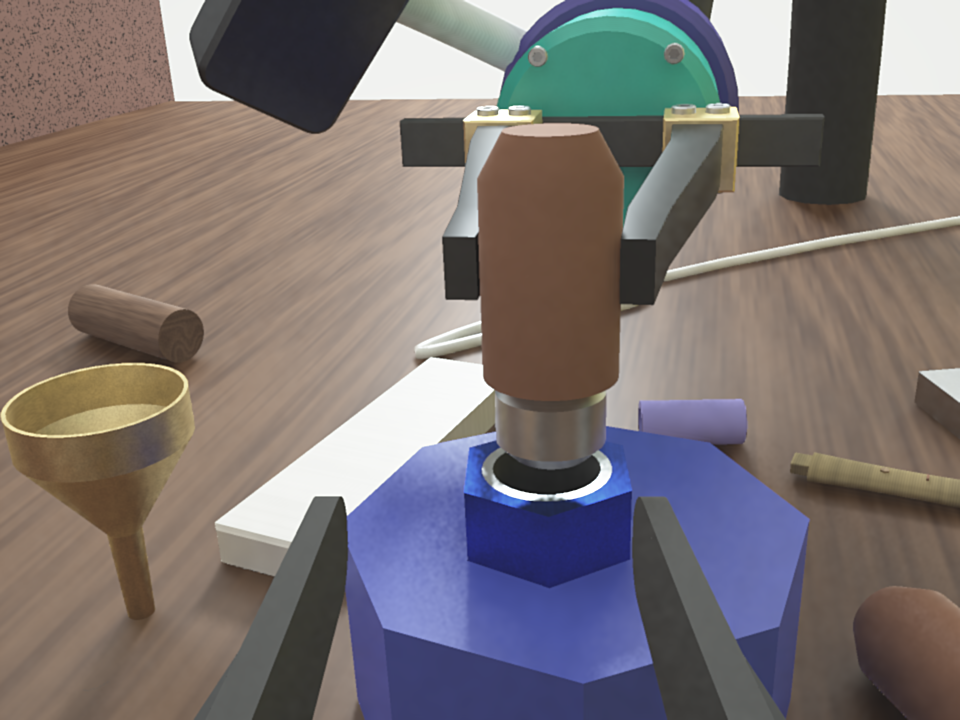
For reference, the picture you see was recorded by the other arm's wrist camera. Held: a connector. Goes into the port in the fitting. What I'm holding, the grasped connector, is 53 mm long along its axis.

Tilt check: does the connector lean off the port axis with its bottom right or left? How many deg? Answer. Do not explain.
1 degree left
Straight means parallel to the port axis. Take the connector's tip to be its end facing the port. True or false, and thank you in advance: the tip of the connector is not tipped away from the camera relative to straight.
True
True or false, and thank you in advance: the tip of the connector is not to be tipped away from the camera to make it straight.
False
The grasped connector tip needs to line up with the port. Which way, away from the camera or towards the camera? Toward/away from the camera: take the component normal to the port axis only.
away
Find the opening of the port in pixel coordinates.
(546, 467)
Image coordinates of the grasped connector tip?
(550, 451)
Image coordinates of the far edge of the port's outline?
(546, 442)
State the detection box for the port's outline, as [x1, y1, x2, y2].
[492, 443, 600, 495]
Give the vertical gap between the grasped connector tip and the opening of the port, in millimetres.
6.0
